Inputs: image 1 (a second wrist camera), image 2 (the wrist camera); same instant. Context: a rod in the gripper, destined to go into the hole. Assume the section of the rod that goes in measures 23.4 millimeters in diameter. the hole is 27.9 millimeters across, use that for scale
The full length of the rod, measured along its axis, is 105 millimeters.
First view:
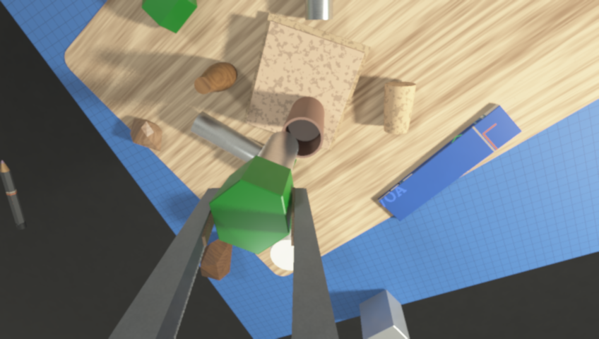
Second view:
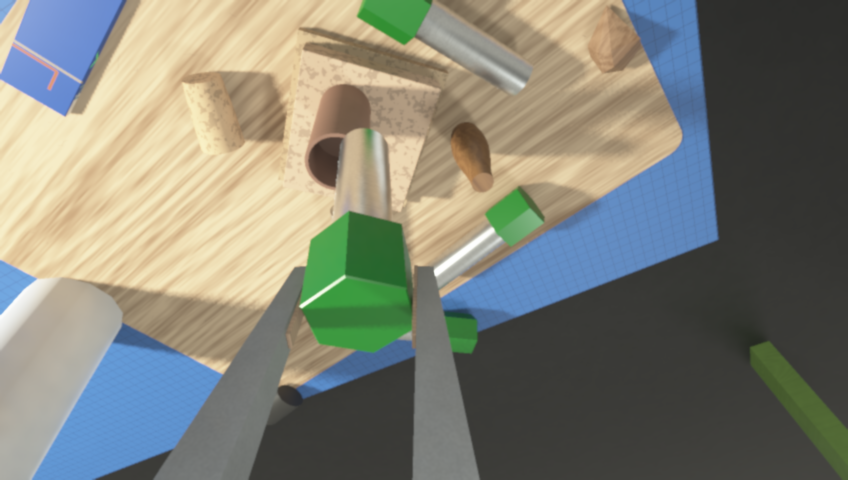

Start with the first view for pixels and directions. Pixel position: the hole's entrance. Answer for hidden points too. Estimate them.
(301, 138)
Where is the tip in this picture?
(282, 146)
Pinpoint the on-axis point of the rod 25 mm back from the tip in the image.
(277, 157)
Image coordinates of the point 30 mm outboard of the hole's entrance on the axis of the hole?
(298, 153)
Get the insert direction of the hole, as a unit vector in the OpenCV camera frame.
[0.08, -0.41, 0.91]
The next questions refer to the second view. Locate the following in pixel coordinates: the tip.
(364, 150)
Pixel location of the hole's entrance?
(337, 163)
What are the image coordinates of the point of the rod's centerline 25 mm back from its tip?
(364, 178)
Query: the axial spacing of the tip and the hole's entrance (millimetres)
0.8
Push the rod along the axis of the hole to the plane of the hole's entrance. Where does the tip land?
(364, 149)
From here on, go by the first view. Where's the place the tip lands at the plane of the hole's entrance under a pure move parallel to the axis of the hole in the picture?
(282, 146)
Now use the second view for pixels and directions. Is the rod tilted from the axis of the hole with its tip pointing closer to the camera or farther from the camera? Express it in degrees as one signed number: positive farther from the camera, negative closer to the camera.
-2.9
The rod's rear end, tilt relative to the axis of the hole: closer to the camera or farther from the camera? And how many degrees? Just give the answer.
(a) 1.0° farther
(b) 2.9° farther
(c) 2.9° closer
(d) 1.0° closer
b
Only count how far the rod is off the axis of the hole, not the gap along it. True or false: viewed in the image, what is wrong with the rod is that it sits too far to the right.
True
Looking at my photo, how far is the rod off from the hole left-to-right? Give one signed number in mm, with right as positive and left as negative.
+12.6 mm
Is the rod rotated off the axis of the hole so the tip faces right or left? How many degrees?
0.9° left
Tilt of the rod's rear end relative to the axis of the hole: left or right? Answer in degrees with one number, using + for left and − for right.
-0.9
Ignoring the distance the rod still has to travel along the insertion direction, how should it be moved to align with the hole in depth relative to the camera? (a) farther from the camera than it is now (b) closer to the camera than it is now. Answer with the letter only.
a
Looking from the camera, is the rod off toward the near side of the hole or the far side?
Near side
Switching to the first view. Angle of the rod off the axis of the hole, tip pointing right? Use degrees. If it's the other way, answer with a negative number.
1.2
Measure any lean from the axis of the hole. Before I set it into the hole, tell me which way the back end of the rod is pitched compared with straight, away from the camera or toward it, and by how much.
Toward the camera by 2.8°
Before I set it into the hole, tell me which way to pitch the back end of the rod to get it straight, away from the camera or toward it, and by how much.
Away from the camera by 2.8°
